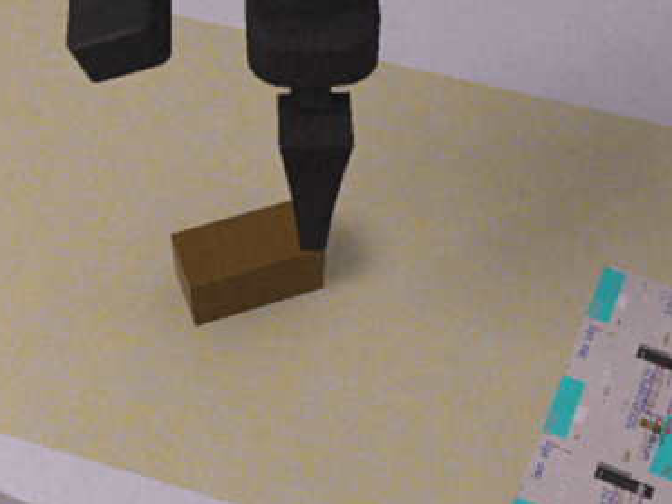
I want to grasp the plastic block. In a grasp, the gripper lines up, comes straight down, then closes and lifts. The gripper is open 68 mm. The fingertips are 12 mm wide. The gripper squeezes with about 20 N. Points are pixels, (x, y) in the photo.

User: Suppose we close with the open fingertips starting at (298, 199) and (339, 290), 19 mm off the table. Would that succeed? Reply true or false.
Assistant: true
